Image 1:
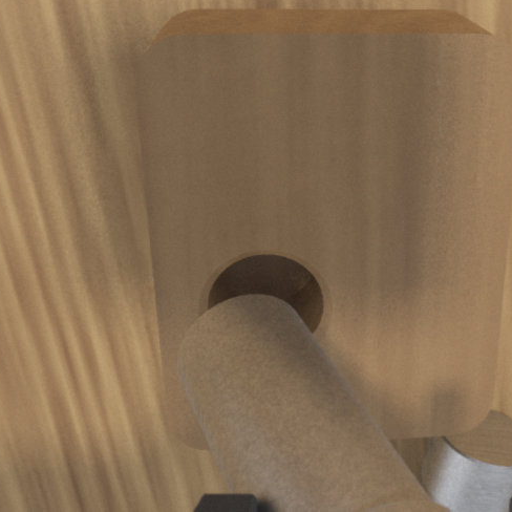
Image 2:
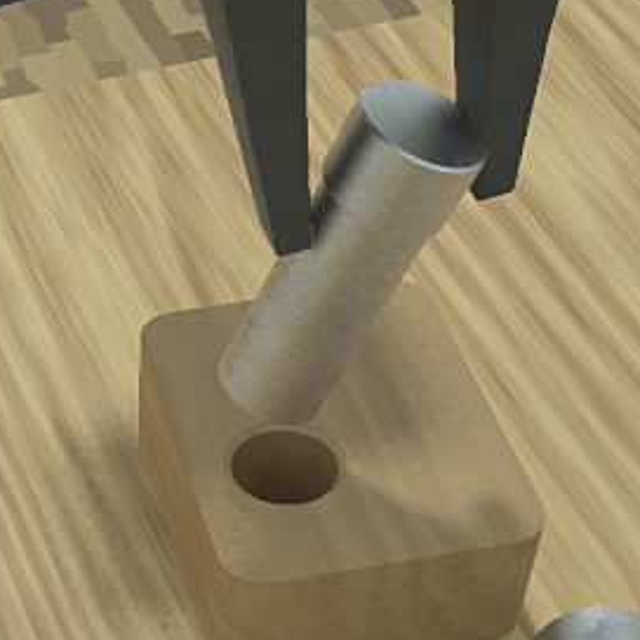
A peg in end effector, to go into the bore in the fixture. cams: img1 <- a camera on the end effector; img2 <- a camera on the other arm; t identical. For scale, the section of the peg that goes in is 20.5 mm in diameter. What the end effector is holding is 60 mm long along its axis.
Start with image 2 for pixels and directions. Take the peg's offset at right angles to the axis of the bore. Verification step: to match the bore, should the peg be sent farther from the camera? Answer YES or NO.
NO

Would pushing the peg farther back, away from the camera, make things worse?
Yes

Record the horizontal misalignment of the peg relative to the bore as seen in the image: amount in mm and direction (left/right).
4 mm left

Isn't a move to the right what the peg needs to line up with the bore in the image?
Yes

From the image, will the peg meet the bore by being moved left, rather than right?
No

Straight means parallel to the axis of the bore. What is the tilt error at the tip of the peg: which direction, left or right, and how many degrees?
Left, 20°

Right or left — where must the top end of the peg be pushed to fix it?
It must be pushed to the left.
